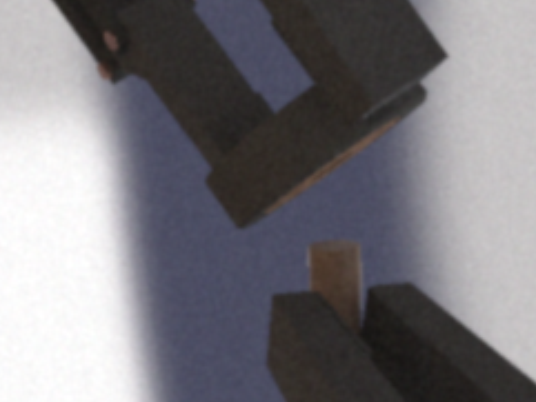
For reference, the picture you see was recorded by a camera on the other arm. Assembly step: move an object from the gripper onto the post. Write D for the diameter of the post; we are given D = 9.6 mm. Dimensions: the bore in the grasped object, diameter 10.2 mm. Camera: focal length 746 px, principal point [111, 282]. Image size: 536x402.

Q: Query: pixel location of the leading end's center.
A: [330, 167]

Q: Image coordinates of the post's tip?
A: [334, 245]

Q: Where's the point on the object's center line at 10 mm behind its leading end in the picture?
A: [300, 125]

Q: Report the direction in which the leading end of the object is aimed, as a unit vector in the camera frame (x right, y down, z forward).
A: [0.56, 0.82, -0.09]

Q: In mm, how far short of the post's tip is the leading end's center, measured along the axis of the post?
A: 14 mm

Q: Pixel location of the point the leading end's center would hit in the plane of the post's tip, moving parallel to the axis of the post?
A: [332, 239]

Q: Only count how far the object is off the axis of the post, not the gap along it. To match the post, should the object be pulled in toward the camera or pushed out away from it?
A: Pulled in

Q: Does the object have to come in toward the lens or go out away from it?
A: in

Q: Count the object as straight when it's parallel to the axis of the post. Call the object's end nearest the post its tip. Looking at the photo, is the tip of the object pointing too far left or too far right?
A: It's pointing too far right.

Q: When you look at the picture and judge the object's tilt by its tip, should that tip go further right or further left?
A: The tip should go further left.

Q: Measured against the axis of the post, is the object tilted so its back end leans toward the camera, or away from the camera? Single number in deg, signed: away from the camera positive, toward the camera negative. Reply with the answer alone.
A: 10

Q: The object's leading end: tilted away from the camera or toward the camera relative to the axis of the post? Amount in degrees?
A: toward, 10 degrees

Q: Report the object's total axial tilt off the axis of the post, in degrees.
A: 35 degrees
